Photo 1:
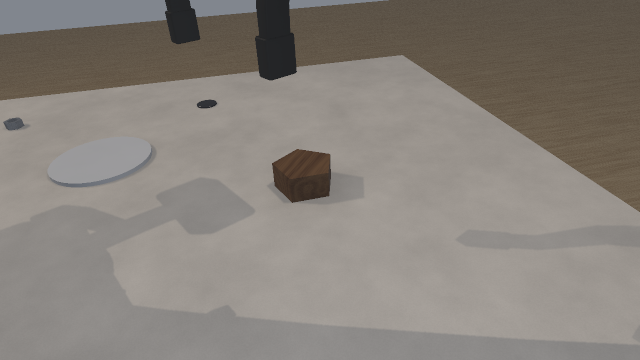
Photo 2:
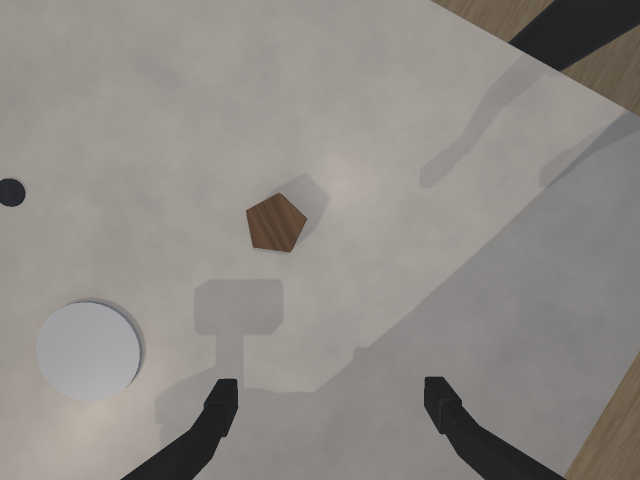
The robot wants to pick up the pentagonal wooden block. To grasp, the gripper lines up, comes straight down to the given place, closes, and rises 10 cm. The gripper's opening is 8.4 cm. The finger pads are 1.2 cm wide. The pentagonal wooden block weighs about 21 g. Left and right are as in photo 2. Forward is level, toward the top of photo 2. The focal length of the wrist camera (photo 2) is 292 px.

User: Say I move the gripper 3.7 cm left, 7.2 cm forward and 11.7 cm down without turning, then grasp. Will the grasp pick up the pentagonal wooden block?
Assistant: Yes.
